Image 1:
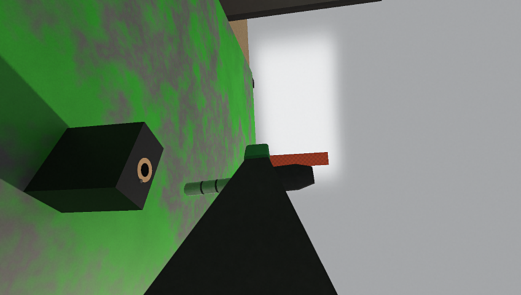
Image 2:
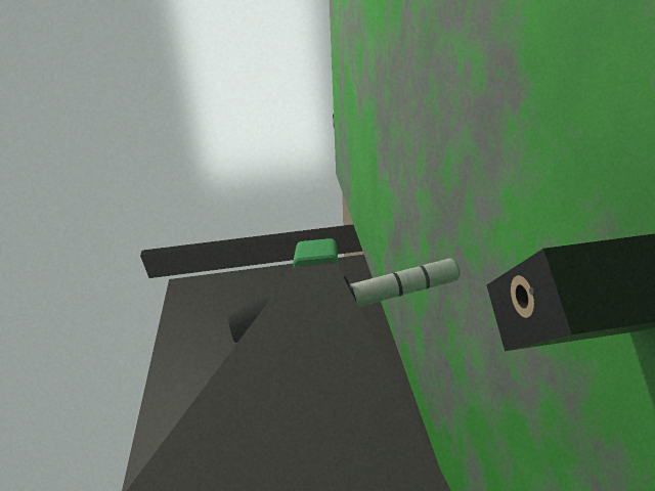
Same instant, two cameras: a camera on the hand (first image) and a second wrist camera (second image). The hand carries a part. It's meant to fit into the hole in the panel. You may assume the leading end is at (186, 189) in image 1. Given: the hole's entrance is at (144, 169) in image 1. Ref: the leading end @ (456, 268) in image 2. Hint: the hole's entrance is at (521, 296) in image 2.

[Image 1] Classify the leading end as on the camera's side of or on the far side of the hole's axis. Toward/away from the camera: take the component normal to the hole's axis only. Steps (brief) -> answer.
Image 1: leading end at (186, 189), hole at (144, 169)
Image 2: leading end at (456, 268), hole at (521, 296)
Let g be the gap along the axis, d the offset away from image 1's camera, and s the offset downward in image 1
s ≈ 10.5 mm
In image 1 it looks 18.0 mm out along the axis: 0.84 g + 0.54 d - 0.02 s = 18.0
In image 2 it looks -9.7 mm across the axis (down is positive): -0.75 d - 0.66 s = -9.7
Solving: g = 19.3 mm, d = 3.7 mm
Answer: Far side
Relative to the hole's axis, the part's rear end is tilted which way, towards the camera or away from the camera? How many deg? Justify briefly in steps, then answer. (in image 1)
If it were straight, the part would be seen about 66° from end-on
It's seen about 60° from end-on
Its rear end leans 66 - 60 = 6° towards the camera, so its leading end points away from the camera
Answer: Towards, 6 degrees
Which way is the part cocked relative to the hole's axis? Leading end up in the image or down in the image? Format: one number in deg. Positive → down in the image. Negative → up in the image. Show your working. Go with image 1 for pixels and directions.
Leading end at (186, 189)
50 mm back along its center line: (287, 177)
If it were straight, that would be at (289, 185)
The difference has a component of 7.6 px up in the image
At about 2.24 px/mm, that's 7.6 / 2.24 = 3.4 mm
Its rear end leans asin(3.4 / 50) = 4° that way, so its leading end points down in the image
Answer: 4
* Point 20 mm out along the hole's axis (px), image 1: (183, 167)
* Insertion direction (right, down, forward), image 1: [-0.99, 0.06, 0.13]
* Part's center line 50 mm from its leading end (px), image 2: (275, 316)
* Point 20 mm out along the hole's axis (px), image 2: (453, 306)
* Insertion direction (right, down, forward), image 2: [0.99, -0.12, 0.08]
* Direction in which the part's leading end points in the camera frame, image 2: [0.96, -0.24, 0.11]
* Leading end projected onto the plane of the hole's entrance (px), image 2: (524, 259)
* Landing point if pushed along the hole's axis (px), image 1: (149, 191)
